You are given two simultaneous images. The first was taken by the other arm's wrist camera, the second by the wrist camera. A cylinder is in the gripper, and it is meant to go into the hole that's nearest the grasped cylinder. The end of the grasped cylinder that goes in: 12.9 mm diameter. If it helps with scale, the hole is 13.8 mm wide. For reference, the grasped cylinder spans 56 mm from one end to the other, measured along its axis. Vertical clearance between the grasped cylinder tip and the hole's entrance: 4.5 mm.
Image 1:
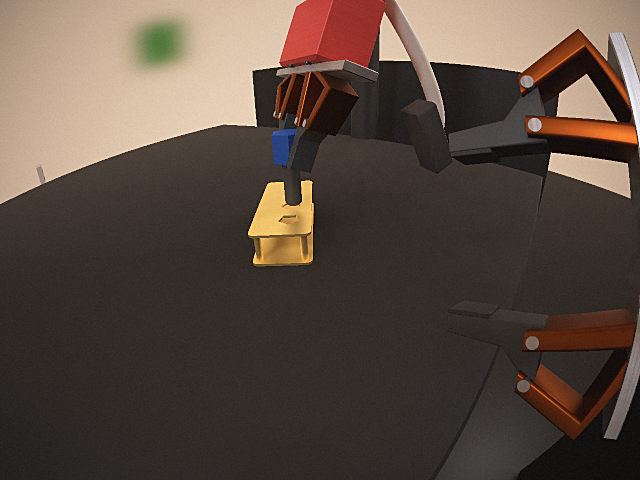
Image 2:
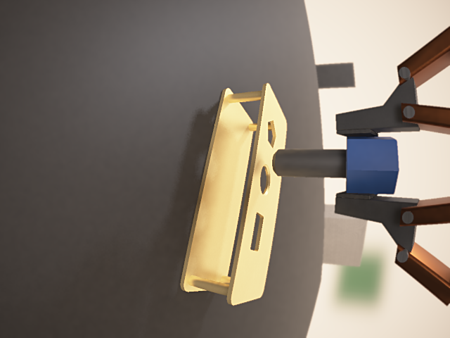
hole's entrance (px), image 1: [291, 205]
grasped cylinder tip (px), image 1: [293, 203]
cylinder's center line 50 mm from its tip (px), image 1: [289, 139]
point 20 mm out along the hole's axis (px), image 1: [289, 181]
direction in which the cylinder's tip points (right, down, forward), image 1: [0.04, 0.87, 0.50]
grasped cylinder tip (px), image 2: [274, 162]
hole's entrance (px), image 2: [265, 180]
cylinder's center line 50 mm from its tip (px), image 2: [381, 164]
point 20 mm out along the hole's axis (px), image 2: [306, 181]
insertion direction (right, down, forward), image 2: [-0.88, -0.02, 0.47]
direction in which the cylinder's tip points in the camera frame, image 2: [-0.88, -0.02, 0.47]
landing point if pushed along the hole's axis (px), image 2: [265, 162]
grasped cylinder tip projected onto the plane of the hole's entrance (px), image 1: [294, 209]
